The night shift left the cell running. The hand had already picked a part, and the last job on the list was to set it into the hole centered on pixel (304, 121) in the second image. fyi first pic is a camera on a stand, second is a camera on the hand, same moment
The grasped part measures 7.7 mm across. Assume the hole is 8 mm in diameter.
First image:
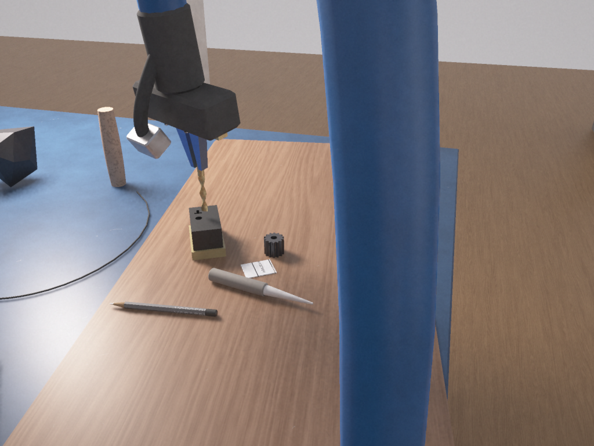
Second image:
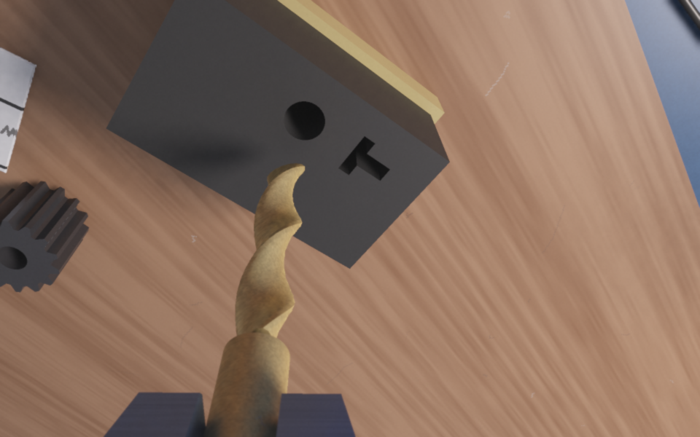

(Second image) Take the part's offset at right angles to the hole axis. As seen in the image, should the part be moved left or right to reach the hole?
Right
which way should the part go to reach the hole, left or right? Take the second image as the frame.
right
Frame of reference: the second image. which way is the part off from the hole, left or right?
left
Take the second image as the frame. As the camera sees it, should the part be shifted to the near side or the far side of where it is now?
the near side
